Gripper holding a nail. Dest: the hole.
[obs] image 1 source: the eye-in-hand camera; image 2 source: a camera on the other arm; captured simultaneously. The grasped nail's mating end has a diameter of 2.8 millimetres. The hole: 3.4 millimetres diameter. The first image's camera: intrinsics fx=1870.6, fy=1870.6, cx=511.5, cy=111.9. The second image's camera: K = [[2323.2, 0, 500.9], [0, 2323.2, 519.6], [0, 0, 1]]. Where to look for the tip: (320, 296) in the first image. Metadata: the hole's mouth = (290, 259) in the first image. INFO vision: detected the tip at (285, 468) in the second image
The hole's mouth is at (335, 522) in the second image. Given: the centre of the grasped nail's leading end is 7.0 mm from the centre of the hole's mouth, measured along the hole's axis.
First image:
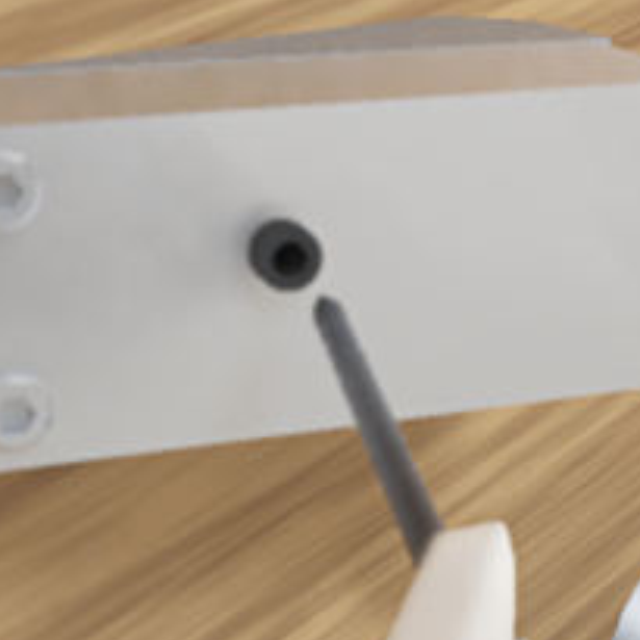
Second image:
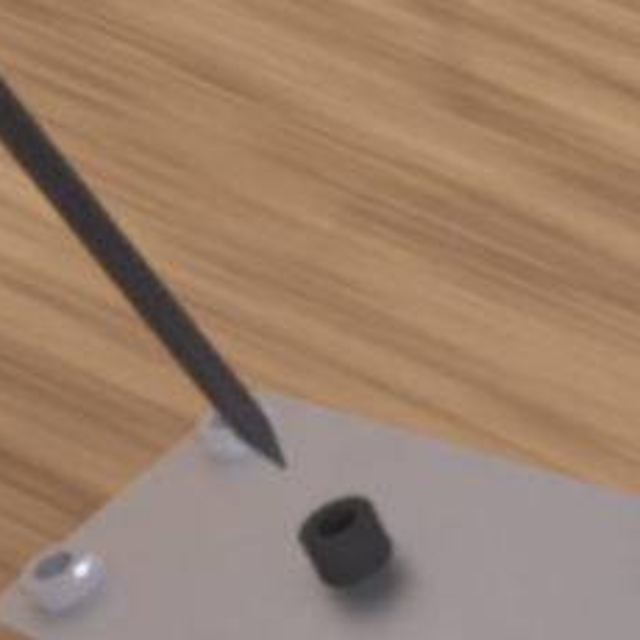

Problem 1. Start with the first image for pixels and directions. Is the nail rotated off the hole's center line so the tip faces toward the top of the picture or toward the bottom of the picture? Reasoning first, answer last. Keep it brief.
Tip at (320, 296)
30 mm back along its center line: (382, 439)
If it were straight, that would be at (427, 387)
The difference has a component of 48.5 px toward the bottom of the picture
At about 13.39 px/mm, that's 48.5 / 13.39 = 3.6 mm
Its tail end leans asin(3.6 / 30) = 7° that way, so its tip points toward the top of the picture
Final answer: up
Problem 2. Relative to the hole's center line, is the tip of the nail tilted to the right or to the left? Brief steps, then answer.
Tip at (320, 296)
30 mm back along its center line: (382, 439)
If it were straight, that would be at (427, 387)
The difference has a component of 43.8 px to the left
At about 13.3 px/mm, that's 43.8 / 13.3 = 3.3 mm
Its tail end leans asin(3.3 / 30) = 6° that way, so its tip points to the right
Final answer: right
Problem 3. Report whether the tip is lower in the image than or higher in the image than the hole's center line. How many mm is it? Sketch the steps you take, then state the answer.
Tip at (320, 296), hole at (290, 259)
Gap along the axis ≈ 7.0 mm
Pushed straight in, it lands at (300, 279)
Its miss has a component of 20.8 px toward the bottom of the picture
Scale that way ≈ 10.81 px/mm
Offset = 20.8 / 10.81 = 1.9 mm
Final answer: 1.9 mm lower
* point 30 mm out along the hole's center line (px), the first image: (386, 339)
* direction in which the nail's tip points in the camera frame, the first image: [-0.25, -0.25, 0.94]
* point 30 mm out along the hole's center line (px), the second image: (154, 184)
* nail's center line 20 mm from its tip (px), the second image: (119, 259)
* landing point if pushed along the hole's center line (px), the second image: (324, 541)
